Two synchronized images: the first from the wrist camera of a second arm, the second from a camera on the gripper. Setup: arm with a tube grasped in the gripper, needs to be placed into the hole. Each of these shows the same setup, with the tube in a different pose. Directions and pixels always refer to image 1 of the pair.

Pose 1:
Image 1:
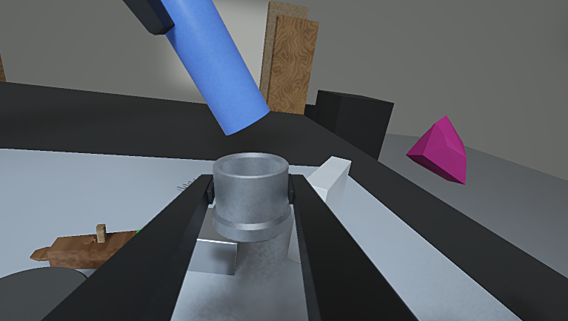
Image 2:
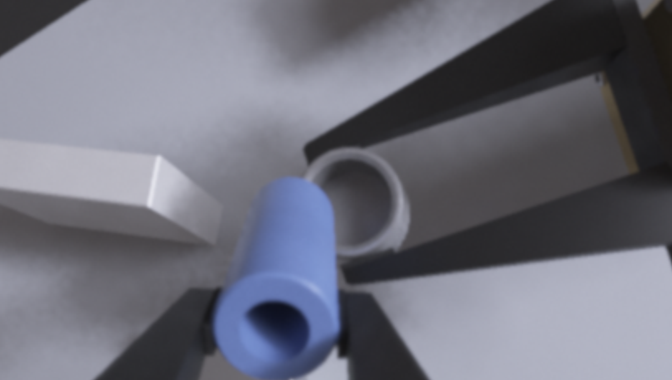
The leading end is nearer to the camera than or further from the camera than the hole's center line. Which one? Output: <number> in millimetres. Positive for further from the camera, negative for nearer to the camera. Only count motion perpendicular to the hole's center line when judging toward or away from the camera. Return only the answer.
12.8

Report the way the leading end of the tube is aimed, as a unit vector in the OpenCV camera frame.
[0.47, 0.82, 0.32]

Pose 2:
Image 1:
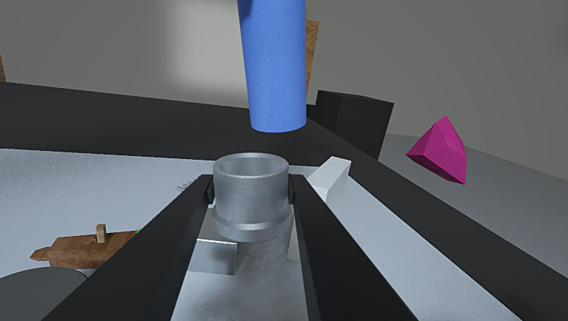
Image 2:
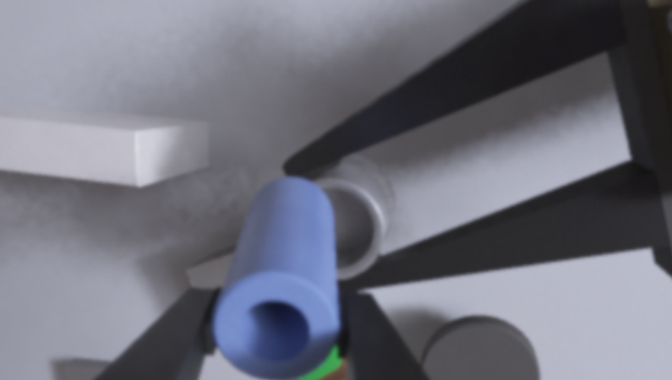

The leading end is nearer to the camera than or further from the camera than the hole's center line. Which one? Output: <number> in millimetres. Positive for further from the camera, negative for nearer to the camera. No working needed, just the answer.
3.5

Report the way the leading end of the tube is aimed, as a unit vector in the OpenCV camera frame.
[0.07, 0.86, 0.50]

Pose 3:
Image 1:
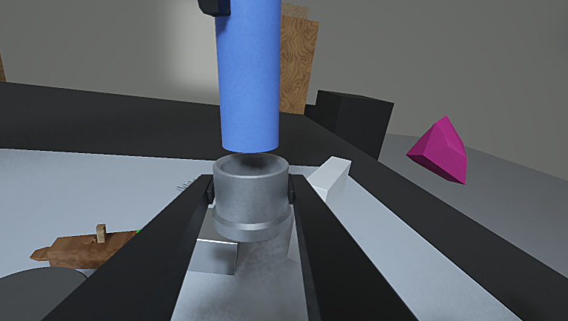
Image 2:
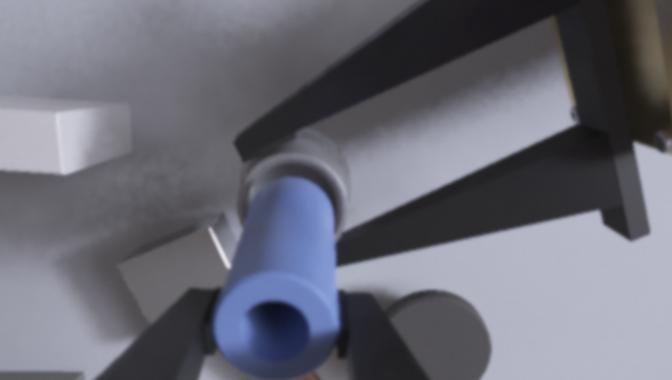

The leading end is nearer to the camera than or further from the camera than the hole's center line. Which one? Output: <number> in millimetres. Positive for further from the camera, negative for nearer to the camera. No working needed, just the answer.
0.0

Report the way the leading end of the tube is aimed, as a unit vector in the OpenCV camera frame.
[-0.01, 0.93, 0.37]

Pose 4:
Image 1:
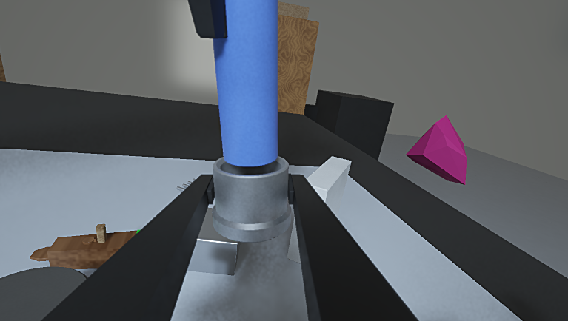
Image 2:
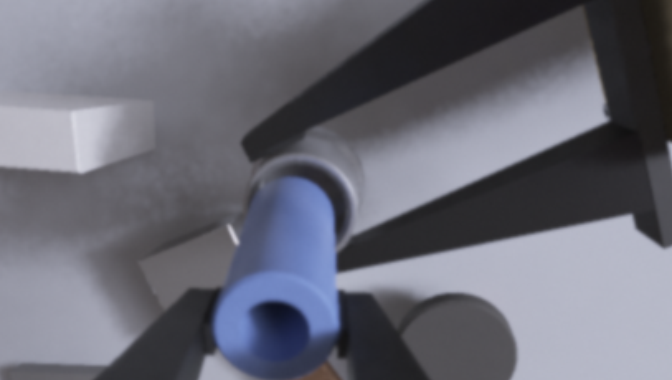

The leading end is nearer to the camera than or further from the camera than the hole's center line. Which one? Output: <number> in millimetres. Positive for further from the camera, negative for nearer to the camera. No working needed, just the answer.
1.9

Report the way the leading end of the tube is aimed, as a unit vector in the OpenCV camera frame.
[0.01, 0.90, 0.44]

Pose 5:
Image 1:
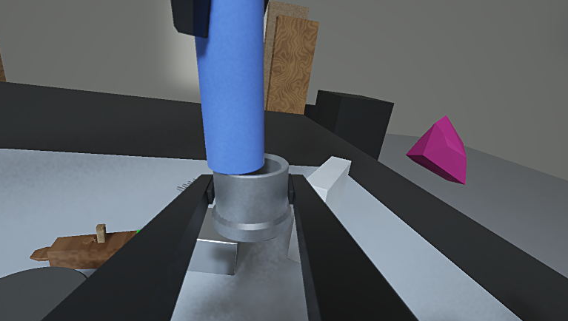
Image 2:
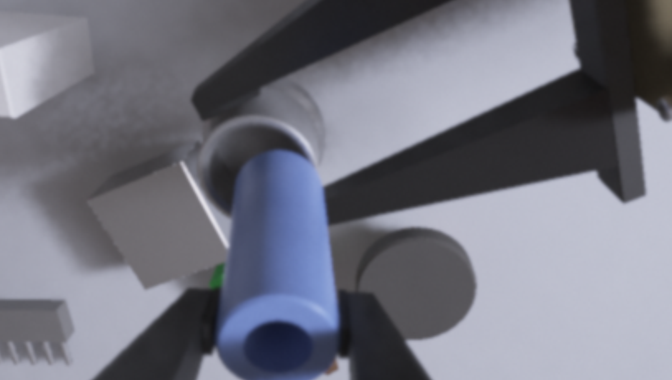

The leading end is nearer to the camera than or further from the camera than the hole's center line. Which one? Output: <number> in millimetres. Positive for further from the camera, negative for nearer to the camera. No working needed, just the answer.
-2.5

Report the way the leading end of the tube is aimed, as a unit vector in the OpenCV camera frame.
[-0.01, 0.90, 0.43]

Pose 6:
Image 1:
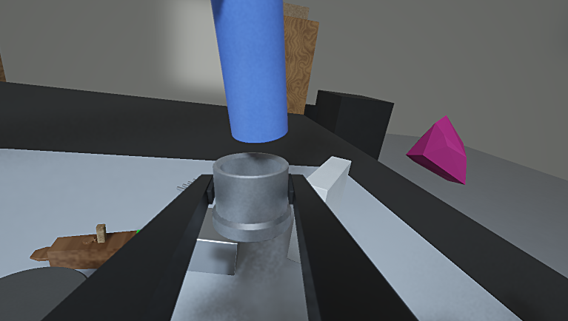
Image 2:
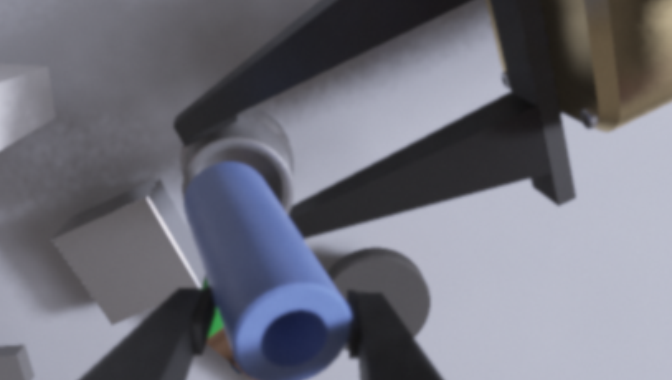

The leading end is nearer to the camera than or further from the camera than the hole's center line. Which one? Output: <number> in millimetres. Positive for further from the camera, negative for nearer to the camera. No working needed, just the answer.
1.0

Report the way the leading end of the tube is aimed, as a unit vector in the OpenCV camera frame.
[0.07, 0.84, 0.54]
